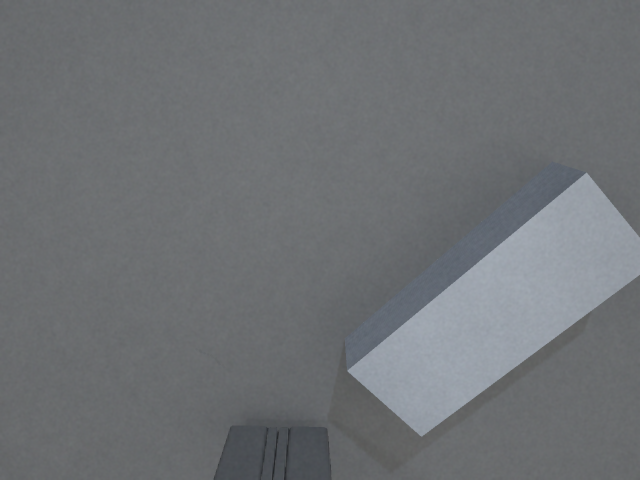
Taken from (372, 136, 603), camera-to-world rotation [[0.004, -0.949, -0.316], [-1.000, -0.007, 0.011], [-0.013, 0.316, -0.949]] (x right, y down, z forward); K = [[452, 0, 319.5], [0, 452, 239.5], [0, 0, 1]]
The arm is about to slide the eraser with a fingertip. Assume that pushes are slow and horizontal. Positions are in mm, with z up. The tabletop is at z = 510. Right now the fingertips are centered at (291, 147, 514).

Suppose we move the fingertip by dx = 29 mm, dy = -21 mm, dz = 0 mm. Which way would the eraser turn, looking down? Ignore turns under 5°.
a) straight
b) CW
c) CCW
b

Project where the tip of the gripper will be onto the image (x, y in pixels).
(370, 336)
